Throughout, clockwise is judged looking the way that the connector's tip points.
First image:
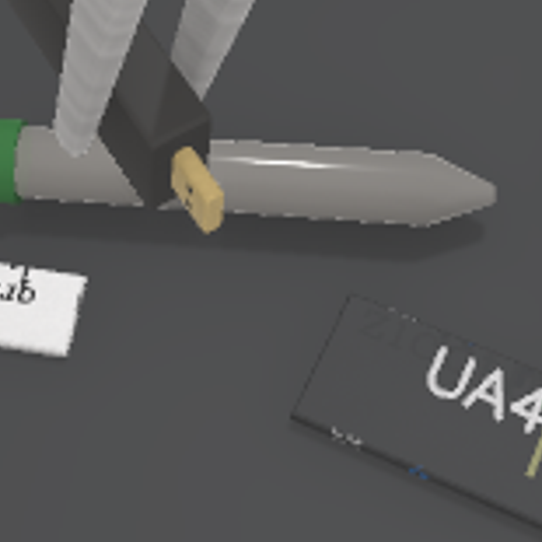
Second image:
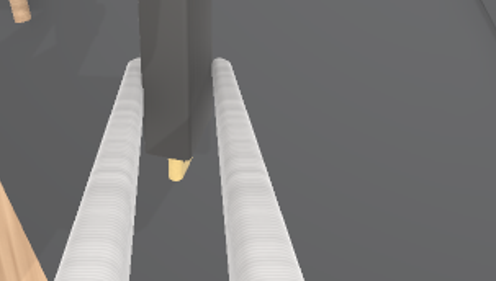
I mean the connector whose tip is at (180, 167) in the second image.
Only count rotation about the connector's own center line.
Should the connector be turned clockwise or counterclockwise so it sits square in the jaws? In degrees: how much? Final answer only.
Counterclockwise, 17 degrees
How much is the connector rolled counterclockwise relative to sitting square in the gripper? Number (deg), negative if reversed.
-17
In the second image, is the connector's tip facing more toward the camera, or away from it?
Away
